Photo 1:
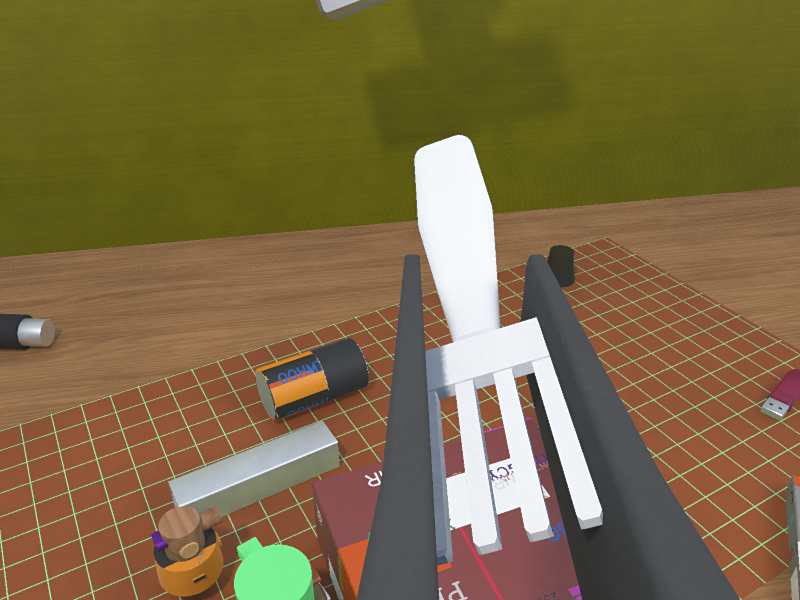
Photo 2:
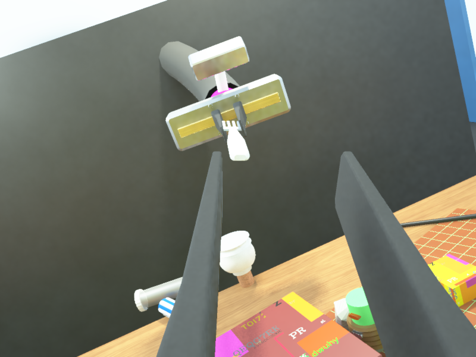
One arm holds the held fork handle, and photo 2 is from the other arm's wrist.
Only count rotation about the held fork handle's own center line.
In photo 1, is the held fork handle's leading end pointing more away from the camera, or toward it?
away

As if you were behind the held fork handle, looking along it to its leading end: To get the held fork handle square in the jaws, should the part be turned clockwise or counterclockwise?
clockwise

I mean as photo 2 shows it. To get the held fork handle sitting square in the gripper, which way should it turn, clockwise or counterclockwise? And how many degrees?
20.0° counterclockwise

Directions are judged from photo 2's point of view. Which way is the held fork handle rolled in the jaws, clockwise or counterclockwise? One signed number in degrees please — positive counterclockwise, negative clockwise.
-20.0
